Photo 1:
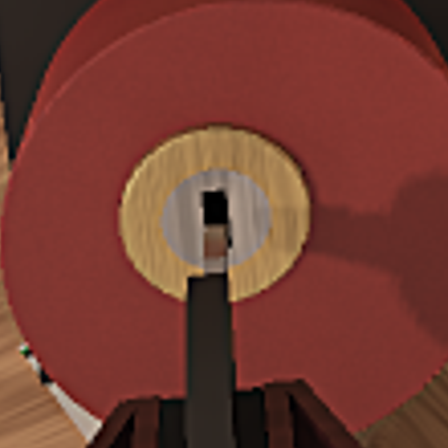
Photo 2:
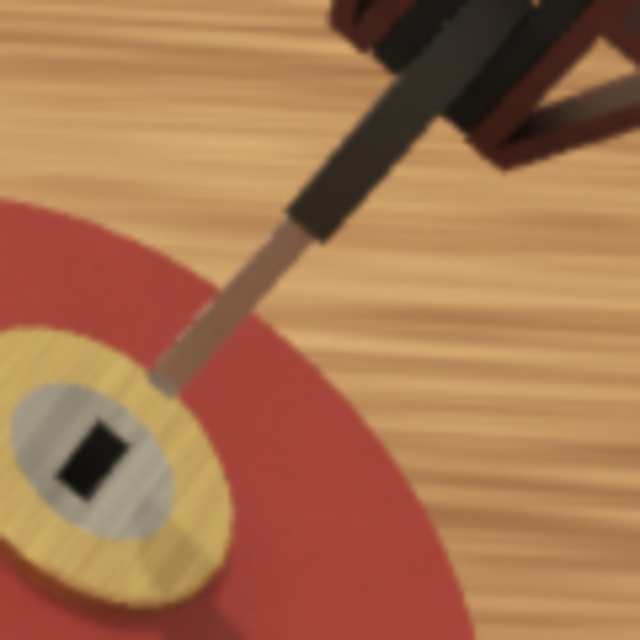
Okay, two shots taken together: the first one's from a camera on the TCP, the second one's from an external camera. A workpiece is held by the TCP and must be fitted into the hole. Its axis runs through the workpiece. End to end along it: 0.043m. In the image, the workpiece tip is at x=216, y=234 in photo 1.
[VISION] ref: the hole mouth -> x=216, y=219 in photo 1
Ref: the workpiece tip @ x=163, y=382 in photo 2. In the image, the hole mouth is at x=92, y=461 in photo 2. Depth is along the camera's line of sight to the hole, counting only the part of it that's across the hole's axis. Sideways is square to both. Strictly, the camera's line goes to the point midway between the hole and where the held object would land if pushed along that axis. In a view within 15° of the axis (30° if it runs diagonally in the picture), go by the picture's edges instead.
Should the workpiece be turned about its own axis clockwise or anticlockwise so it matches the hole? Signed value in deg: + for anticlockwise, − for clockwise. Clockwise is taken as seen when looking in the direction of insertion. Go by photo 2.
2
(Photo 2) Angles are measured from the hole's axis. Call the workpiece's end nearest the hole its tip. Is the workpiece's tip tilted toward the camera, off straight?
Yes.
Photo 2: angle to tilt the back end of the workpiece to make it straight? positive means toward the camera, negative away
+3°
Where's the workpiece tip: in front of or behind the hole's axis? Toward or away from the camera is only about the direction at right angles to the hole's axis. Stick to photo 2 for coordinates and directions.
behind
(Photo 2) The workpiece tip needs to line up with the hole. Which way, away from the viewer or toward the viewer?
toward
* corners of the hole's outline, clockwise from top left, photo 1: x=201, y=191, x=226, y=188, x=232, y=246, x=207, y=250
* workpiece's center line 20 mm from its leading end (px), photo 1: x=216, y=340
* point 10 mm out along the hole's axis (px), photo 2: x=166, y=381
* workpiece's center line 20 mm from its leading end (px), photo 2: x=320, y=205
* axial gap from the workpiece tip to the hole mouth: 8 mm
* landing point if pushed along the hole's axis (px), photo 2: x=108, y=442
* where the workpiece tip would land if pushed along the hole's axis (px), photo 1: x=215, y=200
